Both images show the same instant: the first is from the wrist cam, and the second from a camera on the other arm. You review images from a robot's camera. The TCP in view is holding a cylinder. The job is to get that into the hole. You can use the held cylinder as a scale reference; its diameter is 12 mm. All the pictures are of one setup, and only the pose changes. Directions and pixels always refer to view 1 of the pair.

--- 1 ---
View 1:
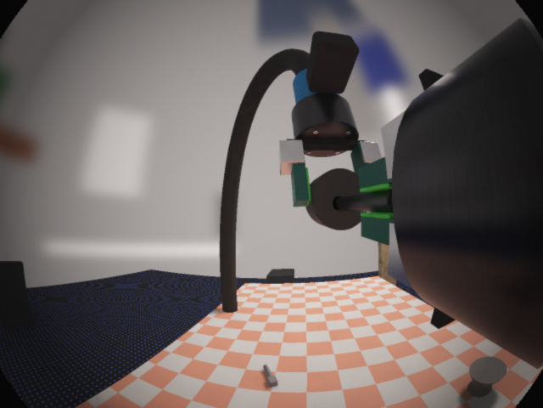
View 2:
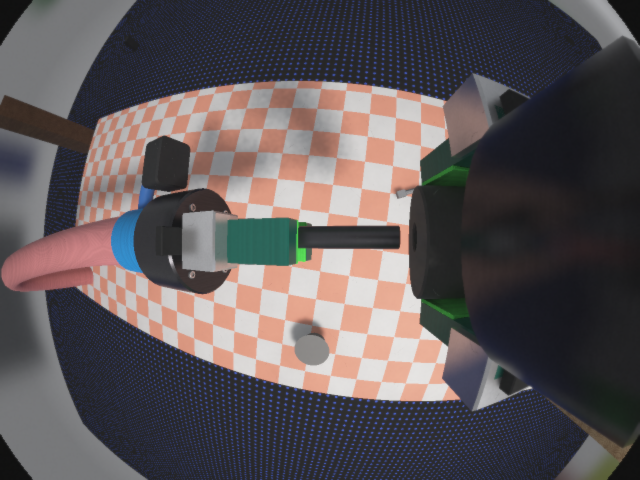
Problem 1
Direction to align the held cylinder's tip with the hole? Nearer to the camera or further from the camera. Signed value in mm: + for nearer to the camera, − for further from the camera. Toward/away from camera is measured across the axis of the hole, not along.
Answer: 0.0
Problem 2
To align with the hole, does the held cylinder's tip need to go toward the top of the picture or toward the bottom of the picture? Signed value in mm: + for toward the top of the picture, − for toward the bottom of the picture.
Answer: 0.0
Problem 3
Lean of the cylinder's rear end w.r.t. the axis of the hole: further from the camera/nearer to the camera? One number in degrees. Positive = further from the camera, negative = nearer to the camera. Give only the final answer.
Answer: 0
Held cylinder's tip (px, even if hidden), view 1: (343, 203)
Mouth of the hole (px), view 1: (340, 203)
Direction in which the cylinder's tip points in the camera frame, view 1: [0.00, 0.01, 1.00]

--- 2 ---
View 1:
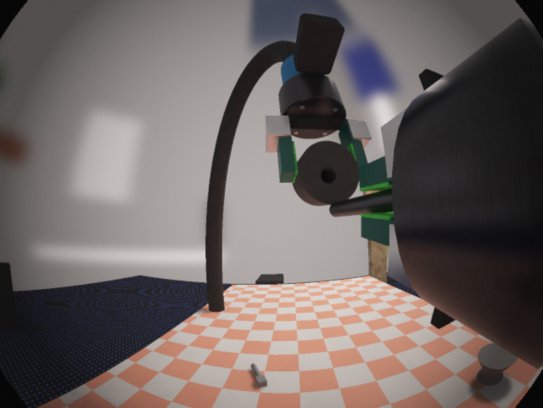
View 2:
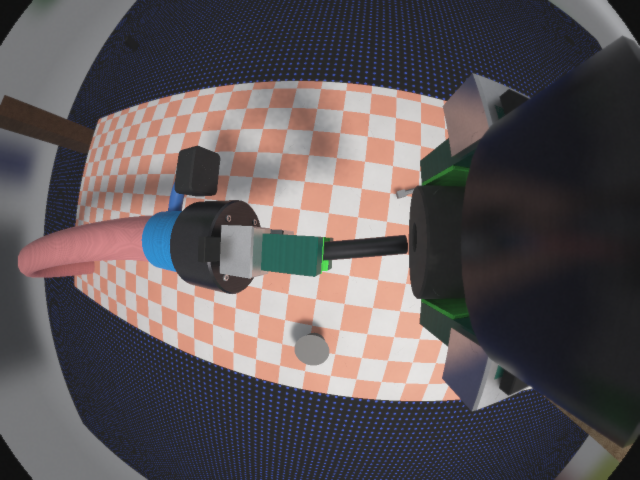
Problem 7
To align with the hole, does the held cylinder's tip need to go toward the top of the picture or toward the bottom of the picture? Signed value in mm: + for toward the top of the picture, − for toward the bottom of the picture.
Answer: 28.3
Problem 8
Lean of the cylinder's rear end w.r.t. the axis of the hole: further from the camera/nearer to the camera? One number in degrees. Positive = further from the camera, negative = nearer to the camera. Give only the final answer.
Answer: 6
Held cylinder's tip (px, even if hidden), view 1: (335, 209)
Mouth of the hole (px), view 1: (328, 175)
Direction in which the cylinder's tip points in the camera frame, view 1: [-0.14, 0.10, 0.98]

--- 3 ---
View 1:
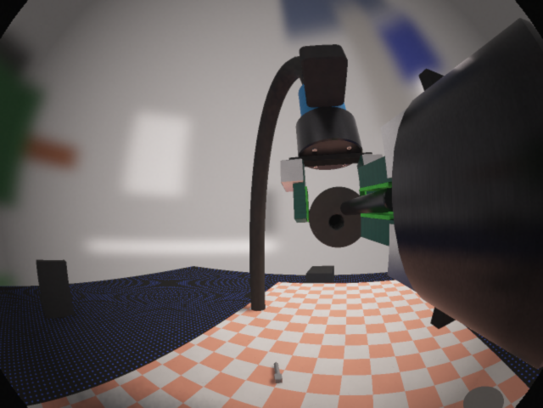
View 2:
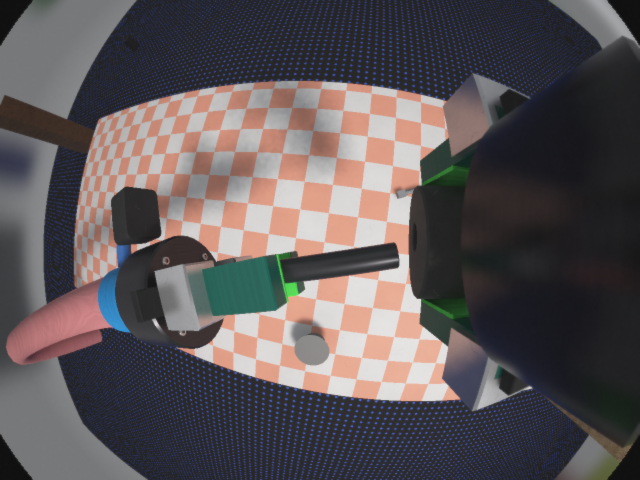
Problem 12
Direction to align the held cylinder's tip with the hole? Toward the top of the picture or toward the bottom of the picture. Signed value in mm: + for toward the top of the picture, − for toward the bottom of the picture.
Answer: -12.3
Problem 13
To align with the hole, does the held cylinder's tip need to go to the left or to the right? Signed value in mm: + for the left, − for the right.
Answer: 7.4
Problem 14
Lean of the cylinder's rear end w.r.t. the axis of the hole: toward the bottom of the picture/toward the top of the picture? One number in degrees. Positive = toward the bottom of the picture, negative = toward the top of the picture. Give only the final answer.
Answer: -5
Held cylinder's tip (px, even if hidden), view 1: (346, 208)
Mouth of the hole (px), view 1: (336, 221)
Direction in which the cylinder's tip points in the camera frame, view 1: [0.06, 0.08, 0.99]

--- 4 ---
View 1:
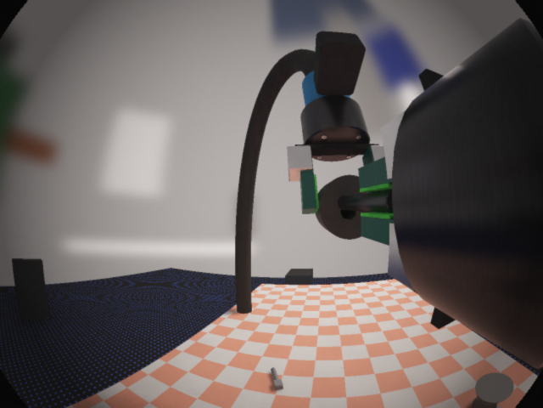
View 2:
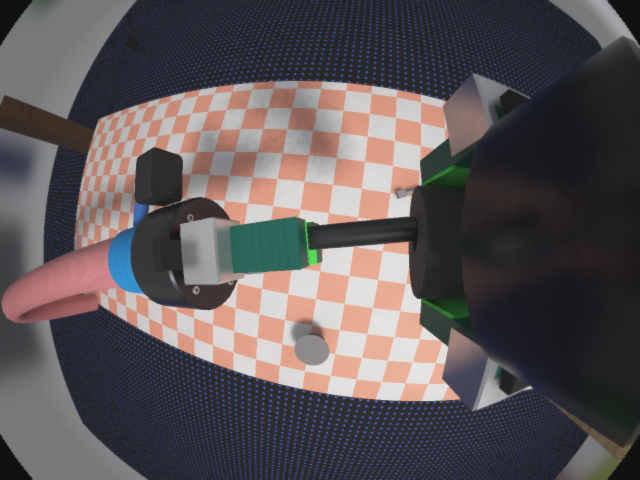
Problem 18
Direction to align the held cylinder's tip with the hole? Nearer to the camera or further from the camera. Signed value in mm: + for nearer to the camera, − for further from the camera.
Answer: -4.6
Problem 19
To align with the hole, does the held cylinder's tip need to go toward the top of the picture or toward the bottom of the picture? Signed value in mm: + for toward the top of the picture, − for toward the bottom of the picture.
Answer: -7.5
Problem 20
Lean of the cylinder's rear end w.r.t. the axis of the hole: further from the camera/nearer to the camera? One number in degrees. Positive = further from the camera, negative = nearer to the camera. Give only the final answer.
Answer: 5
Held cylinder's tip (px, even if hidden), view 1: (344, 202)
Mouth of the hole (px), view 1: (348, 211)
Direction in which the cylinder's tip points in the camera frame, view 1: [0.01, 0.00, 1.00]

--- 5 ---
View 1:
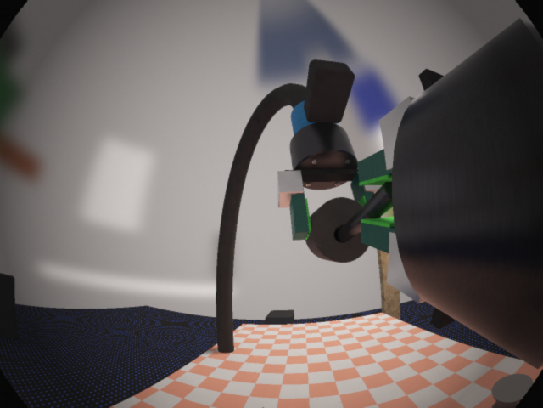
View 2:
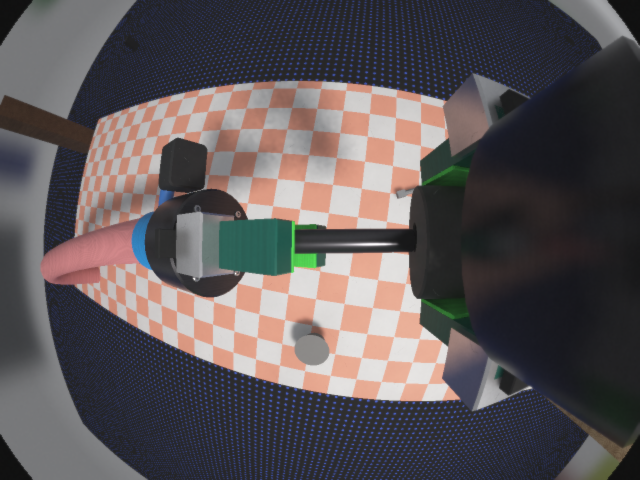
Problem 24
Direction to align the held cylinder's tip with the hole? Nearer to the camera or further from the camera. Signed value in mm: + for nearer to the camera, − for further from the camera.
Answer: 1.4
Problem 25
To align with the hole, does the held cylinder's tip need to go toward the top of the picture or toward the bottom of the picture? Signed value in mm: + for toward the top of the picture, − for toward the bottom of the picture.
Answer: 1.1
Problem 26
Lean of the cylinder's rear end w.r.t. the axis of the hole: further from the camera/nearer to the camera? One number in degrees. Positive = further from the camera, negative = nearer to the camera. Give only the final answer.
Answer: 2
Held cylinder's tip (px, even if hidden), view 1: (344, 234)
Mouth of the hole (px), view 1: (342, 234)
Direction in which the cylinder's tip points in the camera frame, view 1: [-0.01, 0.42, 0.91]

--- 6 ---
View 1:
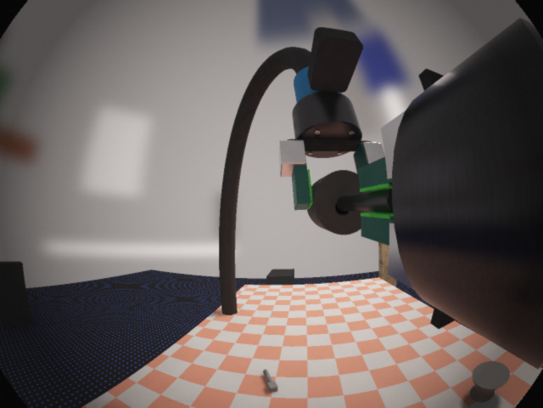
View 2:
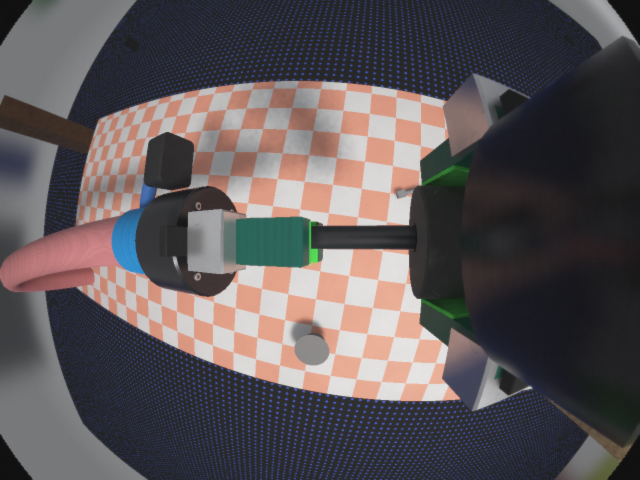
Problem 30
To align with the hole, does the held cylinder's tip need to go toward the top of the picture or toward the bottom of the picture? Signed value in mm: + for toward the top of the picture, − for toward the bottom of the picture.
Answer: -3.0
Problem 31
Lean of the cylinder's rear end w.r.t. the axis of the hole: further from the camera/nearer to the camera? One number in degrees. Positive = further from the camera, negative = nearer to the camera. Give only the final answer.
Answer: 0
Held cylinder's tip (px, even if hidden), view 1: (343, 203)
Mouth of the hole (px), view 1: (343, 206)
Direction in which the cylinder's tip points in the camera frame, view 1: [0.00, 0.01, 1.00]
